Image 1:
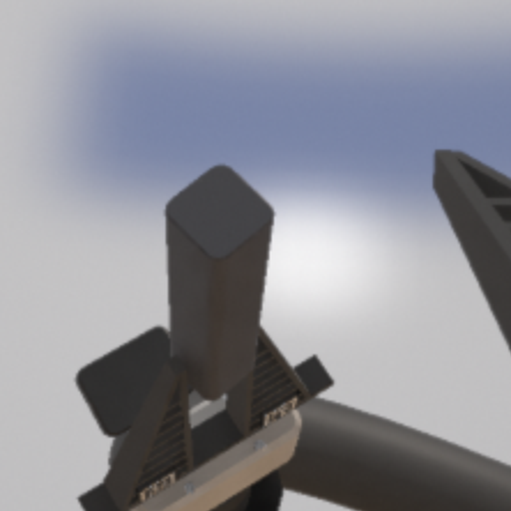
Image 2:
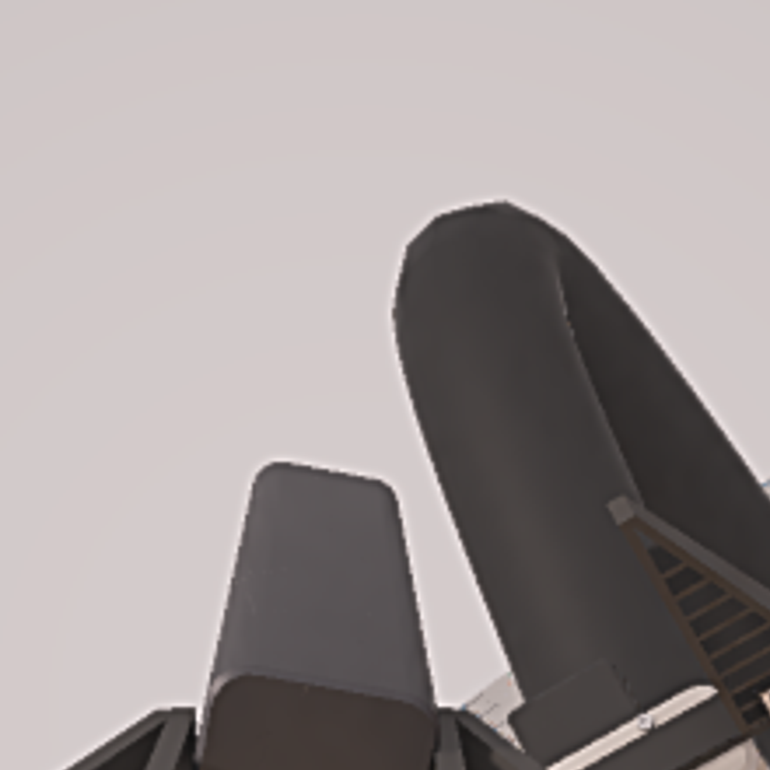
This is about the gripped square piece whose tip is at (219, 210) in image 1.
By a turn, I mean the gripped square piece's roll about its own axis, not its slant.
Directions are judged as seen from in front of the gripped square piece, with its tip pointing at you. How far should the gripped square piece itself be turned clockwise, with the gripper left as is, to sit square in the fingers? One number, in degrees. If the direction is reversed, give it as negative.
+11
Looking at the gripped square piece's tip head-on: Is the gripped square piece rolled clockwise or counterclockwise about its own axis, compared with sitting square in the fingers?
Counterclockwise
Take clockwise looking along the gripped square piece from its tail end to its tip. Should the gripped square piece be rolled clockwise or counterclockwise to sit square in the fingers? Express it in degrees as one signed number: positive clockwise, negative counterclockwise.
-11
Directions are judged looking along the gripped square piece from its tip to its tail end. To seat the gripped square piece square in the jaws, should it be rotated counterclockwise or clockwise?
Clockwise
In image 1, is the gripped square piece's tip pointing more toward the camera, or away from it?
Toward
